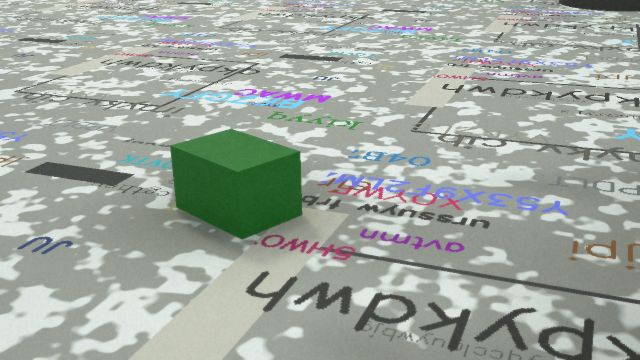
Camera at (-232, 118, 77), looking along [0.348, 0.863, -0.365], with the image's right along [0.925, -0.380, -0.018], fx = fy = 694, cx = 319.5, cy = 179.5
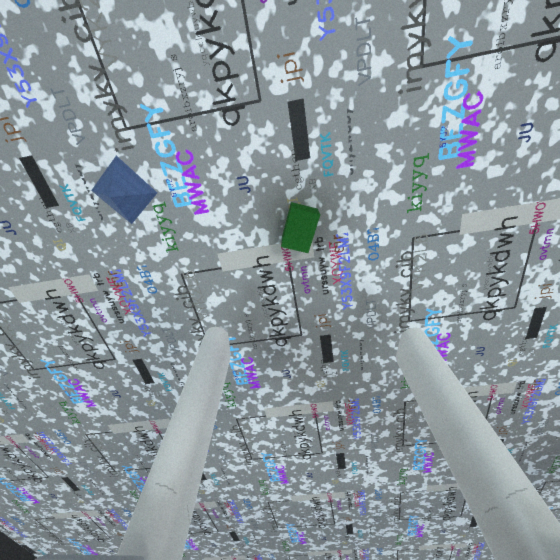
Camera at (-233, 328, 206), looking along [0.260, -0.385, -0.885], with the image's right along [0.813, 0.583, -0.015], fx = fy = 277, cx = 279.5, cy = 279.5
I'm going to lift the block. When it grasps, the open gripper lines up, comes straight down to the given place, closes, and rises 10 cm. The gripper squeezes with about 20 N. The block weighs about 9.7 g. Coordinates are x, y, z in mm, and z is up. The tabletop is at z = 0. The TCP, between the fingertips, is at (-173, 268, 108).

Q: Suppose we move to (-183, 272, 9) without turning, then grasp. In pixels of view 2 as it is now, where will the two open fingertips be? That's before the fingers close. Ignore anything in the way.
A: (244, 246) and (344, 246)

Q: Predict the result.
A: It's held firmly, and lifts cleanly.

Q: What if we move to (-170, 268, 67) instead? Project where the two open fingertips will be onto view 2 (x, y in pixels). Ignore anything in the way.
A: (245, 299) and (374, 299)

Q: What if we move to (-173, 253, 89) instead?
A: (222, 338) and (363, 338)
